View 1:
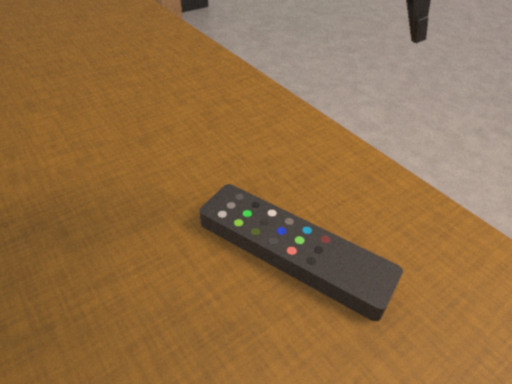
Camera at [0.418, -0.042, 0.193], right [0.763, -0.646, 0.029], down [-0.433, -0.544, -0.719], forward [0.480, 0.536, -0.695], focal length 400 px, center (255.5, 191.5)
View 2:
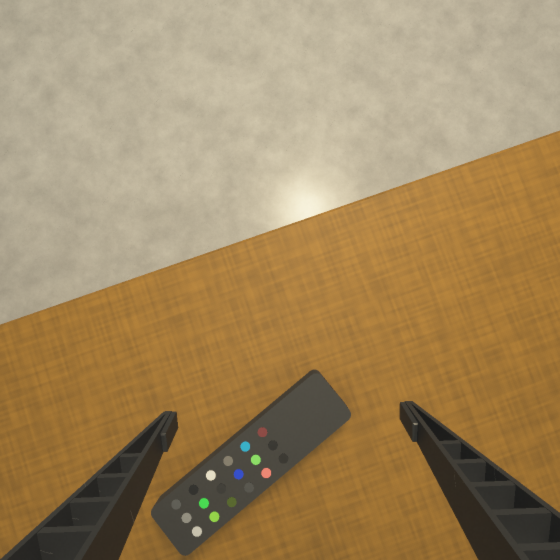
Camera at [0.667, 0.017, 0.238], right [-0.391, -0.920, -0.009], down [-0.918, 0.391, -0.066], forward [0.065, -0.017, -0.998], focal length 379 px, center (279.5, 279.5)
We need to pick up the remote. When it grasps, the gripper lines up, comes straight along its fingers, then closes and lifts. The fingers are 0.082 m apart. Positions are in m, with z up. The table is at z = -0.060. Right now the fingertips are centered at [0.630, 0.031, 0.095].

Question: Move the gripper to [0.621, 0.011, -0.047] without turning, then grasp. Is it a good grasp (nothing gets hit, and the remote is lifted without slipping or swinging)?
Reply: No

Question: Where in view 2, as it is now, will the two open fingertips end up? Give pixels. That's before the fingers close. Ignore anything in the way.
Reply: [260, 361] and [370, 357]

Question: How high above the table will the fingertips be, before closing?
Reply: 0.013 m

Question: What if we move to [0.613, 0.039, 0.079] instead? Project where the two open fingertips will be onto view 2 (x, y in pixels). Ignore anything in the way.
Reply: [187, 452] and [387, 443]

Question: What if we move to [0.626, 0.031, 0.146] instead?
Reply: [123, 498] and [472, 484]

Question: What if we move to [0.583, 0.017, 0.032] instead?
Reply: [267, 455] and [423, 449]
